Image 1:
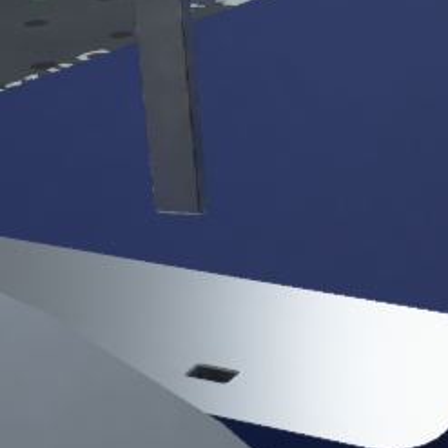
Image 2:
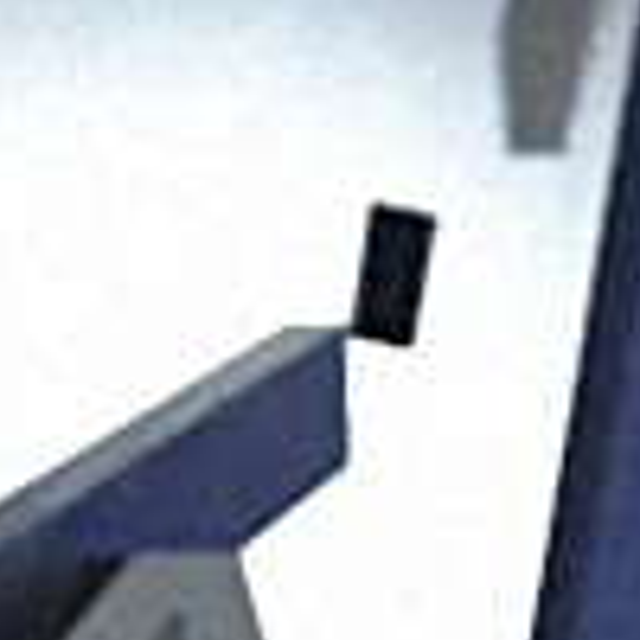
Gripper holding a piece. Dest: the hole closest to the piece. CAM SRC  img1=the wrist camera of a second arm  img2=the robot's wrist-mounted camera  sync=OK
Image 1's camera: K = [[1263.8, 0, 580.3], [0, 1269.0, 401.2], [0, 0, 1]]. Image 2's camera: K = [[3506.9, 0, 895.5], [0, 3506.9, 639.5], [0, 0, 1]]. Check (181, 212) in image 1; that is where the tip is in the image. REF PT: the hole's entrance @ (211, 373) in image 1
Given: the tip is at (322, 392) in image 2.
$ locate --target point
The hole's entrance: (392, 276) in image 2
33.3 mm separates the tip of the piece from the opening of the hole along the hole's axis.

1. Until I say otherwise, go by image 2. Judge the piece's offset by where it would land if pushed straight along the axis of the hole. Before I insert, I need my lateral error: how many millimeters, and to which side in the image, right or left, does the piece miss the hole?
1 mm, right
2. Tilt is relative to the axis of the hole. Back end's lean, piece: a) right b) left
b
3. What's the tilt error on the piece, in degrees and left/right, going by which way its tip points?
9.7° right
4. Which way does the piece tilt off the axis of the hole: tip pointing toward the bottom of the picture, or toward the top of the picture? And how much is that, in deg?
0.3° down
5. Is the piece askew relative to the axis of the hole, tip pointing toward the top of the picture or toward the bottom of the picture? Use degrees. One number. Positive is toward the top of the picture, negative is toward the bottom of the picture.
-0.3
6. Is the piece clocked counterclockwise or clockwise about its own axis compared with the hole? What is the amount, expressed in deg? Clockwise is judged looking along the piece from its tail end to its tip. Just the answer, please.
11.6° counterclockwise
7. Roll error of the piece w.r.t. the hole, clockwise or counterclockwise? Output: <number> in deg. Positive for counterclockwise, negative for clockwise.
11.6
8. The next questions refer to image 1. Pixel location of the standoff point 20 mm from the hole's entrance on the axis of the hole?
(194, 278)
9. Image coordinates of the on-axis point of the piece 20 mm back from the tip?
(170, 96)
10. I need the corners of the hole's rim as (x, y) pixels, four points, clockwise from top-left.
(185, 374), (198, 364), (238, 371), (225, 382)
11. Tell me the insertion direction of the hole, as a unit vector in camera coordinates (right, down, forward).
[0.00, 0.85, 0.53]
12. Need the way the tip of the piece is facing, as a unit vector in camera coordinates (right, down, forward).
[-0.03, 0.92, 0.38]
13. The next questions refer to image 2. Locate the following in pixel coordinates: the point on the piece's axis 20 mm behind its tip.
(192, 482)
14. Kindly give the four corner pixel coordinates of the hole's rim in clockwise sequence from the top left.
(370, 203), (436, 216), (413, 349), (348, 336)
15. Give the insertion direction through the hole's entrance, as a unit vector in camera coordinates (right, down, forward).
[0.00, -0.30, 0.95]
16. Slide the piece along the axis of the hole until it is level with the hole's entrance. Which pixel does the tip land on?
(402, 272)
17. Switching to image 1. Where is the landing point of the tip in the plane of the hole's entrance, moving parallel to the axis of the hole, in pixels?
(211, 375)
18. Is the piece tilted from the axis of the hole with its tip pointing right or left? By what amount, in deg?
4.6° left
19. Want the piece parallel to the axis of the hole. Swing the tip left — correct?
no
